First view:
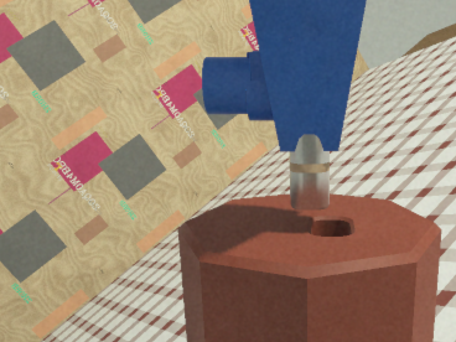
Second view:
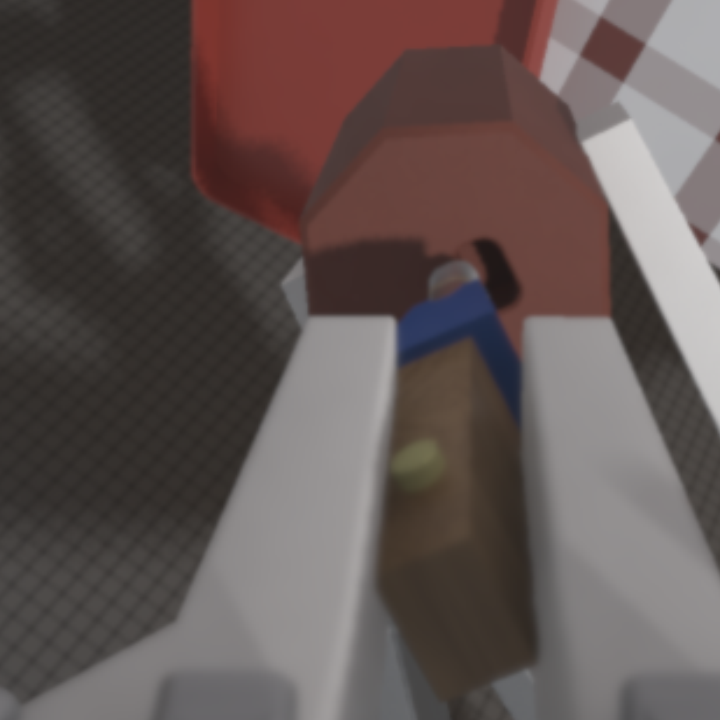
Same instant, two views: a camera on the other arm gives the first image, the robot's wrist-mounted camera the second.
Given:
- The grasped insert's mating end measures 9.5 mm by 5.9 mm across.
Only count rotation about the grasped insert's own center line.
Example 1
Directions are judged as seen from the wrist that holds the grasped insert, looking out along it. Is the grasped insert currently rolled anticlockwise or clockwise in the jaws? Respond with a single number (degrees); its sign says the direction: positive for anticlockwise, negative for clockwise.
25.9

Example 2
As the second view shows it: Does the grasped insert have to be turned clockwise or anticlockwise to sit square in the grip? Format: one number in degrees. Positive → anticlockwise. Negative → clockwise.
-25.9

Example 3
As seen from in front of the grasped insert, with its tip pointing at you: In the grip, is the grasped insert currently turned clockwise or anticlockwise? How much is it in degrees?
25.9° clockwise

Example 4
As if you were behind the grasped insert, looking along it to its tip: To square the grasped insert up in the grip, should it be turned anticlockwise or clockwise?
Clockwise
